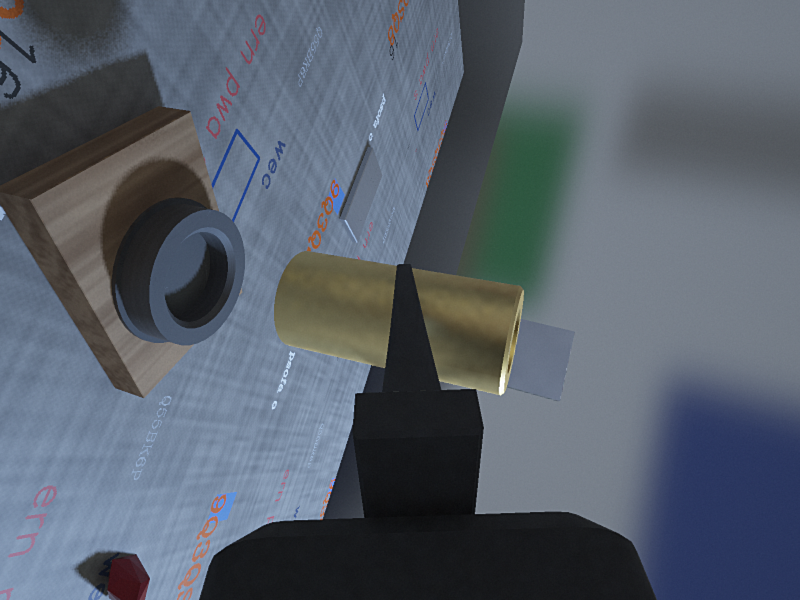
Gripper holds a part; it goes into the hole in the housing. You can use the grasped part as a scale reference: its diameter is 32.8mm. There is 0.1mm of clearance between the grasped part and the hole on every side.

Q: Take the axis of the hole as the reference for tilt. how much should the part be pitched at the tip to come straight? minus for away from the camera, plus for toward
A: +2°
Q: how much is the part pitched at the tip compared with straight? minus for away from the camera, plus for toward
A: -2°
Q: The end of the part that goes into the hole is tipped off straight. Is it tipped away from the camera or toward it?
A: away
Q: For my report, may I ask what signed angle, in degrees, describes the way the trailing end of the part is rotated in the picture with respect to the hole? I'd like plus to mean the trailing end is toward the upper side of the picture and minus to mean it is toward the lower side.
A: +3°
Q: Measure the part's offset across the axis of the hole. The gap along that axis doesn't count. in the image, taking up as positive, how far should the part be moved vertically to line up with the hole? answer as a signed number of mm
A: -1.7 mm
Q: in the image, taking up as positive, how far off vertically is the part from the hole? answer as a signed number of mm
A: +1.7 mm
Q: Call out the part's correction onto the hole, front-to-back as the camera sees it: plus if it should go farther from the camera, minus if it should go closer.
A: -1.8 mm
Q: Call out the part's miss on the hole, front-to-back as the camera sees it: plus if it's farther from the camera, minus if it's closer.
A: +1.8 mm
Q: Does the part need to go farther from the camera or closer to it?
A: Closer to the camera, by 1.8 mm.
